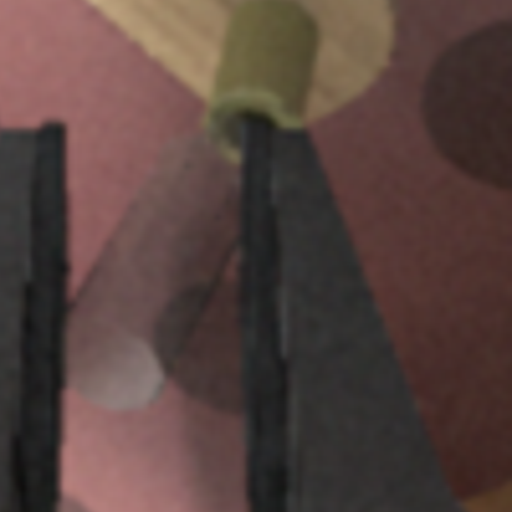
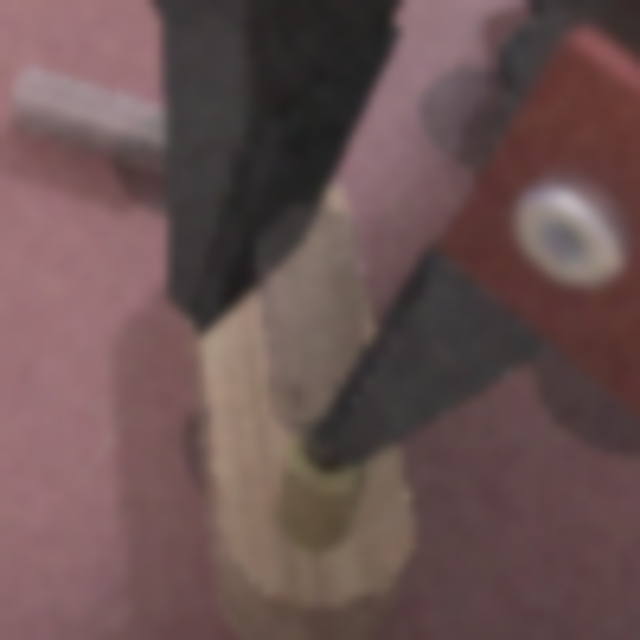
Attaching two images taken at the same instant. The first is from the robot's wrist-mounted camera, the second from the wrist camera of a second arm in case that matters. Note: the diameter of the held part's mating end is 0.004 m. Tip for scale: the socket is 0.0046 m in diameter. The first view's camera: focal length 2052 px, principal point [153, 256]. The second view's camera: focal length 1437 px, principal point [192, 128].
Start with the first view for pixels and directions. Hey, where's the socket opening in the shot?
[251, 132]
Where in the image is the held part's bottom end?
[234, 133]
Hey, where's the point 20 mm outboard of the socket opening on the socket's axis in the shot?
[212, 308]
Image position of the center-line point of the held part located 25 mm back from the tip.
[116, 347]
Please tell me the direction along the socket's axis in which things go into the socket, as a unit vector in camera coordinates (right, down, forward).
[0.17, -0.66, 0.73]
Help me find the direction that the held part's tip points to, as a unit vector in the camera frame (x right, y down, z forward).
[0.35, -0.63, 0.70]
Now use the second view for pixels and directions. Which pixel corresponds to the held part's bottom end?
[320, 441]
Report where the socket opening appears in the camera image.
[329, 452]
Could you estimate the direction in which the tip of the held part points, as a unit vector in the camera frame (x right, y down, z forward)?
[0.10, 0.74, 0.66]
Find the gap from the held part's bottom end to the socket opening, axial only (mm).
0.5 mm
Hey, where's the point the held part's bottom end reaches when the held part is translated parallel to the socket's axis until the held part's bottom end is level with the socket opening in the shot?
[319, 443]
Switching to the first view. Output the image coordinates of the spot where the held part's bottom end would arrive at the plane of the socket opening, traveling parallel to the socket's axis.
[235, 129]
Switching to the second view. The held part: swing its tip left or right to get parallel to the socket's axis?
left
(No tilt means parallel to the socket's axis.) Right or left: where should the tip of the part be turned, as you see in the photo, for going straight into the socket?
left
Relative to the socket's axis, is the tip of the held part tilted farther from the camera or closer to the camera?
closer
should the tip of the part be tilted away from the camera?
yes
